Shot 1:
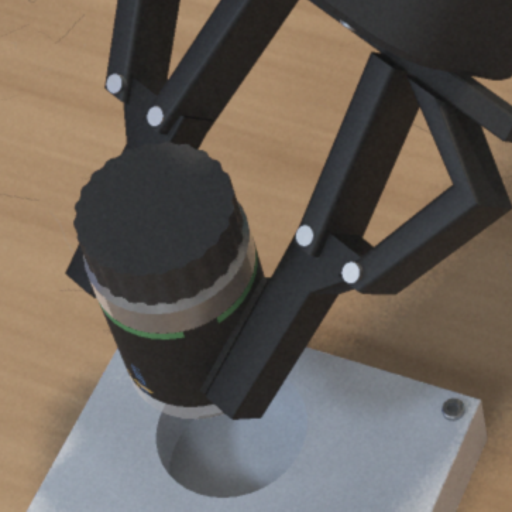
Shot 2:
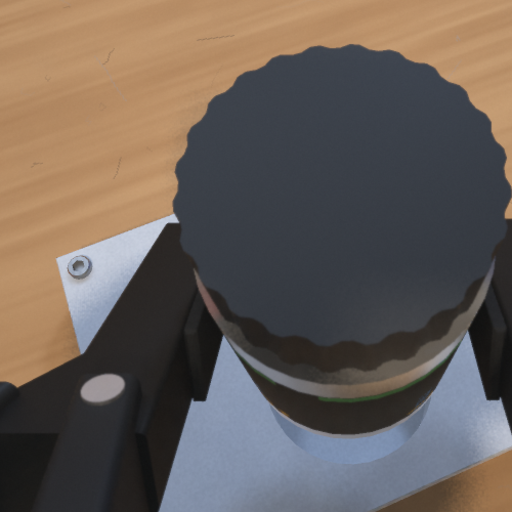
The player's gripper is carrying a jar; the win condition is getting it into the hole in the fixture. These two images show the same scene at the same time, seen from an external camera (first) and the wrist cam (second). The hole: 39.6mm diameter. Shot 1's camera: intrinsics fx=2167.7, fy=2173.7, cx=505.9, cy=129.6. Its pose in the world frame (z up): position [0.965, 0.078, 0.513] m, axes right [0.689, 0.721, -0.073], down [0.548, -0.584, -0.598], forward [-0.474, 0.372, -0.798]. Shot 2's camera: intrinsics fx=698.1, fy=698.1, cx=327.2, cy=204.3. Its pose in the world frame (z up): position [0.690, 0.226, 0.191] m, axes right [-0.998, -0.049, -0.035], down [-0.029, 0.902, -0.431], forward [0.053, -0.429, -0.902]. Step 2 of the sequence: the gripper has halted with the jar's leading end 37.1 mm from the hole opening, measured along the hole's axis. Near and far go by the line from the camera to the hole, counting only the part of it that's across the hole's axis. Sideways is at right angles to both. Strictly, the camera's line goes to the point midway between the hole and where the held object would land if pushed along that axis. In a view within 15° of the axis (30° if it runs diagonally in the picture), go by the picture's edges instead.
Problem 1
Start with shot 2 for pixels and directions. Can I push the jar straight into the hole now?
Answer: Yes. It's lined up and straight, so push it straight in.
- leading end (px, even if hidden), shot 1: (206,354)
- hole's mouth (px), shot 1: (231,428)
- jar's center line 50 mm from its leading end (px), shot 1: (165,240)
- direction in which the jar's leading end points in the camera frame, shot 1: [0.07, 0.60, 0.80]
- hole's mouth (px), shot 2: (348,375)
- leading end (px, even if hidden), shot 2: (346,334)
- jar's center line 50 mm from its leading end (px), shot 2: (342,228)
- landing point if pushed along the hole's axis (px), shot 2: (348,376)
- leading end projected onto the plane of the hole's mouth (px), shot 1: (232,428)
